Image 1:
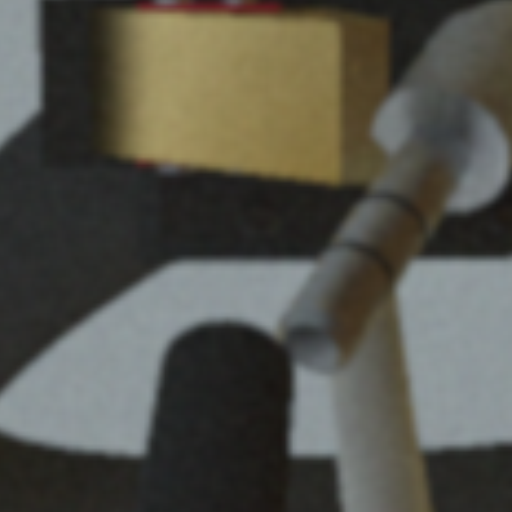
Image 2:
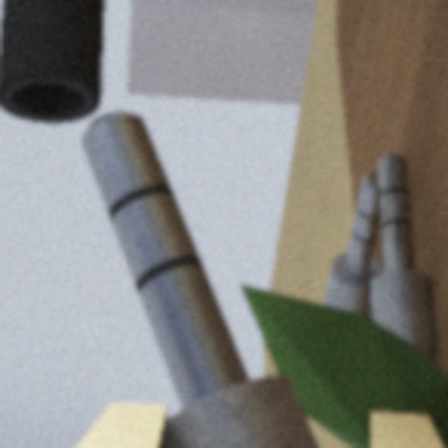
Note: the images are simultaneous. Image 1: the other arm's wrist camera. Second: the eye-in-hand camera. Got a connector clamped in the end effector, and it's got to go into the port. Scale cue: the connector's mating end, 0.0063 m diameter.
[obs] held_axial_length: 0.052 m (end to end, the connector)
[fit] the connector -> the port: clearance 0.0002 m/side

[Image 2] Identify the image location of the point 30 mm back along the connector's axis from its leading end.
x=222, y=410
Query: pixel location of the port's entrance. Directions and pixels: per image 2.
x=48, y=99
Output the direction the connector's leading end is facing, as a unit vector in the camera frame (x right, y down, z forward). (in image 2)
[-0.41, -0.81, 0.42]
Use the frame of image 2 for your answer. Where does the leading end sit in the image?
x=109, y=124
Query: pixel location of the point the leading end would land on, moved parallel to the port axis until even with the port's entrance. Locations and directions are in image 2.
x=110, y=97
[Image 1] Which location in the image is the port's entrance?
x=228, y=373
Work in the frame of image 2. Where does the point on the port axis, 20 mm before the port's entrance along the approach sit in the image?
x=36, y=295
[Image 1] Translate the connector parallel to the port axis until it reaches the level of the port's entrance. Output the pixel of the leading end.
x=308, y=373
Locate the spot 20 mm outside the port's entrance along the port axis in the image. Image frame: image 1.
x=247, y=219
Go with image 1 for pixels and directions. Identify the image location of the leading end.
x=310, y=348
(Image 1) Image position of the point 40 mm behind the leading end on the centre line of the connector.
x=474, y=95
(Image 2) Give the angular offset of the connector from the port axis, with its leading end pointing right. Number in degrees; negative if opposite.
-20
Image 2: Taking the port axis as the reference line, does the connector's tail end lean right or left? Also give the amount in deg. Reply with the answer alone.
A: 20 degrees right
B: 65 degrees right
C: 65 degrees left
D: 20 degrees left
A
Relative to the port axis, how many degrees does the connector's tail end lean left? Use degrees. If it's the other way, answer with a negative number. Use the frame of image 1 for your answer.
-20
